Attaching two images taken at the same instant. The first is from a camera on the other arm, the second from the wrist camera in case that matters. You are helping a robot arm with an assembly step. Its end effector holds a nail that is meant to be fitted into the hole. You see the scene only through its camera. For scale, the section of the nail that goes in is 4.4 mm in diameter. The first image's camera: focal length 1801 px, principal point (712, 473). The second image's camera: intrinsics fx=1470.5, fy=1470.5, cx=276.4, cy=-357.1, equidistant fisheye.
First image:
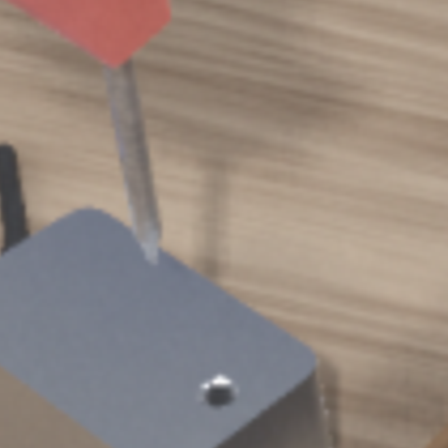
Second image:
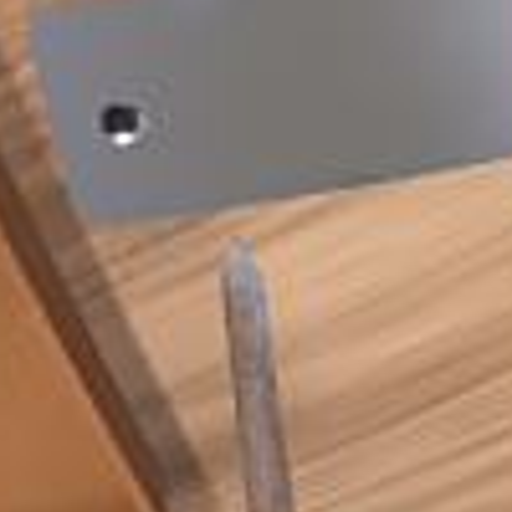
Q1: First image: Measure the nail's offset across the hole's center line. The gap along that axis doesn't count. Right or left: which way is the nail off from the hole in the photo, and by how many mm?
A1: Left, 4.9 mm
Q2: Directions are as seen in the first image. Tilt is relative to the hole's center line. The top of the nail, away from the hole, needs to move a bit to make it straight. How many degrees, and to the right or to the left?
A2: 3.0° to the left
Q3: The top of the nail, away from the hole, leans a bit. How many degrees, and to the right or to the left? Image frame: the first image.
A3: 3.0° to the right
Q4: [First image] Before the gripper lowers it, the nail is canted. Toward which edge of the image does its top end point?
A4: Right
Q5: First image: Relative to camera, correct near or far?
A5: Near
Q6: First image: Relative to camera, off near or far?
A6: Far
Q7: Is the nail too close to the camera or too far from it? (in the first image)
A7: Too far
